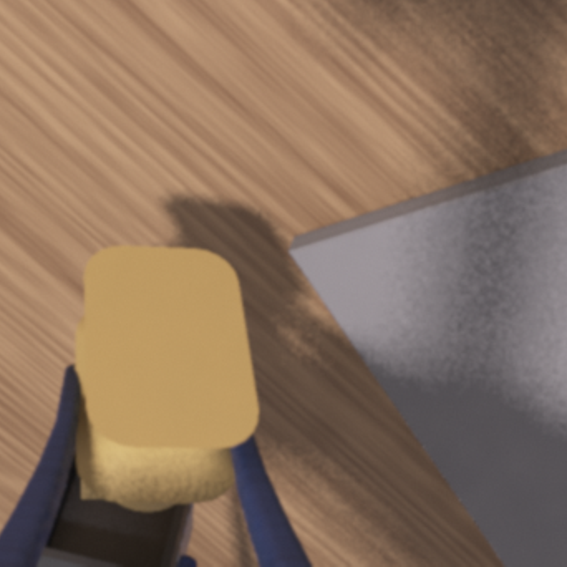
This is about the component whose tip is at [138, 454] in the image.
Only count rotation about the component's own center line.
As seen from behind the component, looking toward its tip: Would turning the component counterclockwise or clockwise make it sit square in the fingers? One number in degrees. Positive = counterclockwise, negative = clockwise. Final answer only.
-5

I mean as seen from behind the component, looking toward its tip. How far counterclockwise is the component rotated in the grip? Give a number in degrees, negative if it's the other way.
5

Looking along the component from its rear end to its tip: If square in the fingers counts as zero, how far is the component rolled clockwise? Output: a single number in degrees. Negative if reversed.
-5
